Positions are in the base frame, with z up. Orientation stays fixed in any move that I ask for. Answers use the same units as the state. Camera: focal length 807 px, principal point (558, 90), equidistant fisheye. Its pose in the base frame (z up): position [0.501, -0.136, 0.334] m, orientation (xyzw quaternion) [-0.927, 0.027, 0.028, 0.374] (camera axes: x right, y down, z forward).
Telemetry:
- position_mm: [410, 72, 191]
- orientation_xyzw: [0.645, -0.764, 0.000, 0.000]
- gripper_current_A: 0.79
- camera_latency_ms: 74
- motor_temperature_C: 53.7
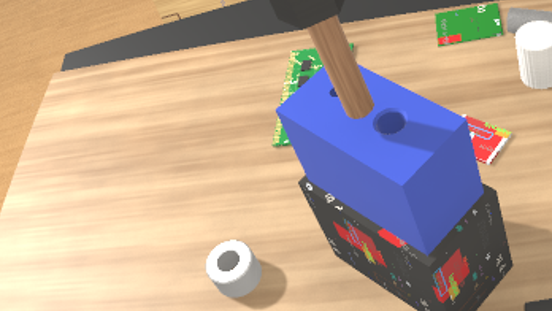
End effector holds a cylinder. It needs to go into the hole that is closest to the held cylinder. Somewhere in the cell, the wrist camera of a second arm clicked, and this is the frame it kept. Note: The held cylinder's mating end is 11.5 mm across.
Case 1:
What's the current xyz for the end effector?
[410, 72, 191]
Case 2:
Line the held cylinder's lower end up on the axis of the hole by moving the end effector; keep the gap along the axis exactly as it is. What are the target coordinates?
[420, 72, 191]
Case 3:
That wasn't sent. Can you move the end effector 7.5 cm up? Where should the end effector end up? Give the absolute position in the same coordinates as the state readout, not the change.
[410, 72, 266]
